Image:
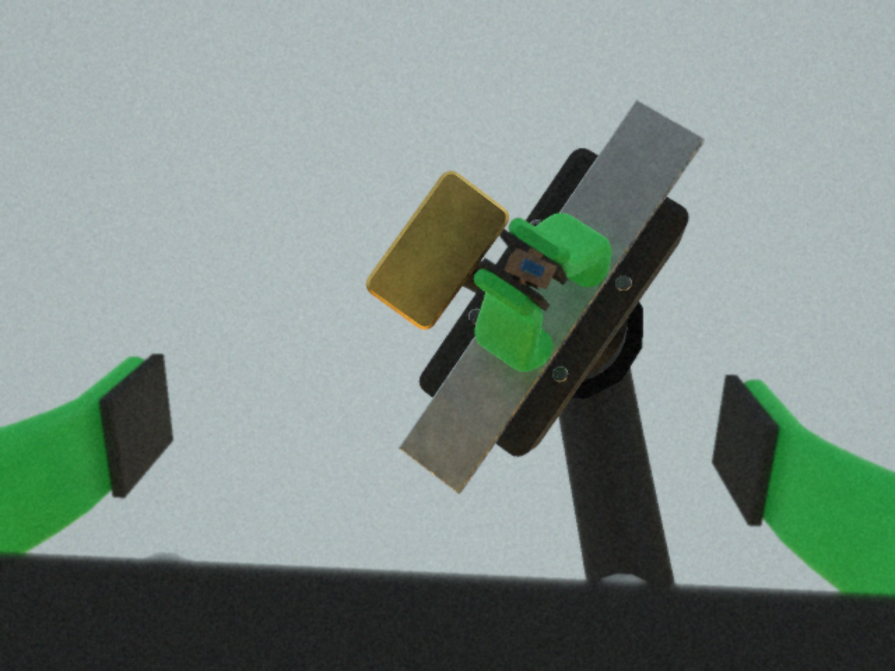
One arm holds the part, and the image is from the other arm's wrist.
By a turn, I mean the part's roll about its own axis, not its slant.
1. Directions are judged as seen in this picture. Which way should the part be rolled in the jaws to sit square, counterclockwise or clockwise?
clockwise
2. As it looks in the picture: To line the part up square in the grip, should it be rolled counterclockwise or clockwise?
clockwise
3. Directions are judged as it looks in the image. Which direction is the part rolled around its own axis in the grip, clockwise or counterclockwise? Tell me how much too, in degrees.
counterclockwise, 10°
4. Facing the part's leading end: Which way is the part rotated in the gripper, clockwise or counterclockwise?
counterclockwise
